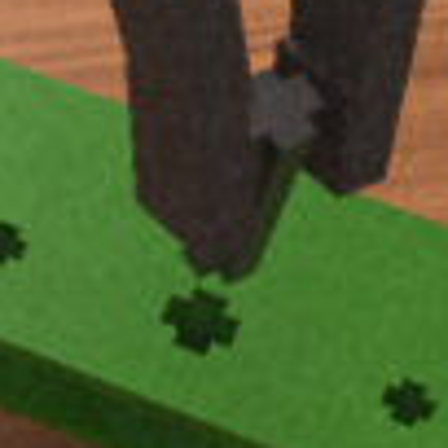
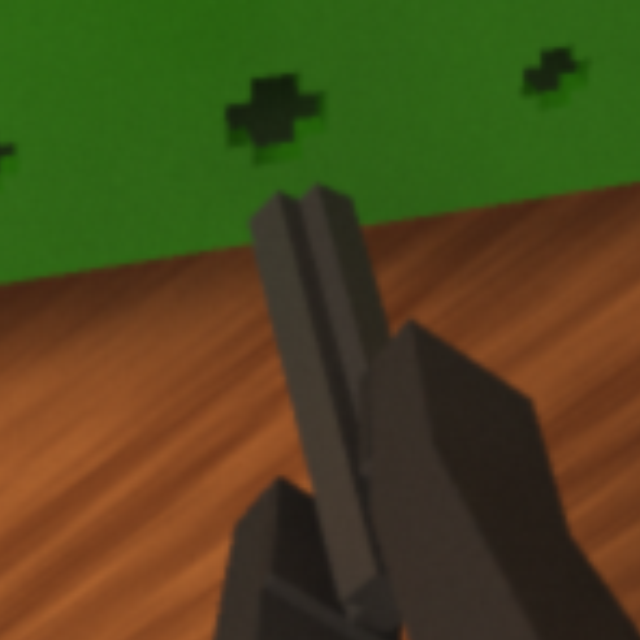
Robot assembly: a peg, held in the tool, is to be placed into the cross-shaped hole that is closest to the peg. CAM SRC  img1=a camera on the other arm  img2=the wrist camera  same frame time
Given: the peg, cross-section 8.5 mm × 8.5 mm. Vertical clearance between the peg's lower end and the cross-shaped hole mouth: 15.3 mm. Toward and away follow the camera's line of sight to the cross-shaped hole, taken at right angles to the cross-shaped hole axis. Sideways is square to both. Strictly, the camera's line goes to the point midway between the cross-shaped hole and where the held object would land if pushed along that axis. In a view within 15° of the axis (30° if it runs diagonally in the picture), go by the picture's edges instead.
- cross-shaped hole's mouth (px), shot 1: [200, 321]
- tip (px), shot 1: [221, 250]
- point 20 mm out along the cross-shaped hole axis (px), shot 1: [245, 232]
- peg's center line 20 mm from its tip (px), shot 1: [248, 179]
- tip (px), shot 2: [302, 221]
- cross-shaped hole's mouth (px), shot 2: [276, 119]
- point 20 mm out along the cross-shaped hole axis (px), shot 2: [334, 250]
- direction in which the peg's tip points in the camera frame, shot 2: [-0.22, -0.79, 0.58]
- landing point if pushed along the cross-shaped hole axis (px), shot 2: [259, 123]
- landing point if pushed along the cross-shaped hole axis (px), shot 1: [188, 317]
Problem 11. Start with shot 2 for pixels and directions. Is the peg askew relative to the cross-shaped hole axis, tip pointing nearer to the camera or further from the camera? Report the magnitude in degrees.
10.4° nearer
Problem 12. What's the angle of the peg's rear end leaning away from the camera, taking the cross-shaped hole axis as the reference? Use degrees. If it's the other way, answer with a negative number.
10.4
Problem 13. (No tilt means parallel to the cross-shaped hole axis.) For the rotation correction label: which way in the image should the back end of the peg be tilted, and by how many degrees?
Right, 6.2°
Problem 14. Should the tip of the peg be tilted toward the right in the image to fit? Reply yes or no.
no
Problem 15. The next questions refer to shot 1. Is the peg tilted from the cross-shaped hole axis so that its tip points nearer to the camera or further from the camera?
further
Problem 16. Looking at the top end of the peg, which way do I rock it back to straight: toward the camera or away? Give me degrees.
Away from the camera, 11.9°
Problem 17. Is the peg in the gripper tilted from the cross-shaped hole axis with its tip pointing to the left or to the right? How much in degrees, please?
2.0° right
